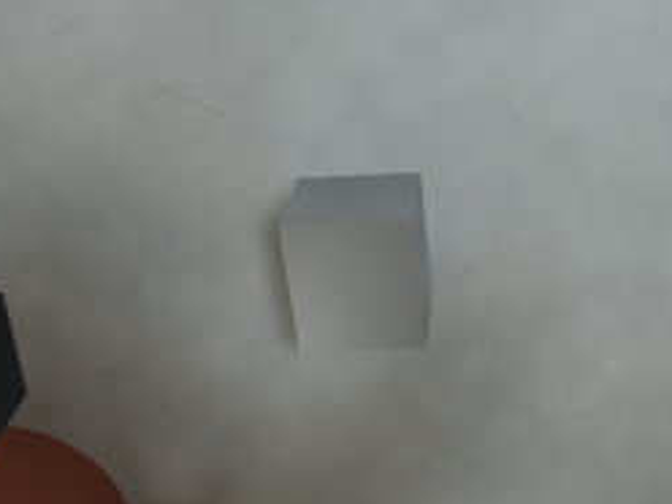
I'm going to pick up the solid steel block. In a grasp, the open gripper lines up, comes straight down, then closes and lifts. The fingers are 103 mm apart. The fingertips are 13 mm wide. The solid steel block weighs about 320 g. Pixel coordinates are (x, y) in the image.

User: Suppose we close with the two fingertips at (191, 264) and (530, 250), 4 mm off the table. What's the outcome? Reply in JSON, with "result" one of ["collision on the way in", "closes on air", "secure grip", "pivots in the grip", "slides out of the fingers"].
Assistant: {"result": "secure grip"}
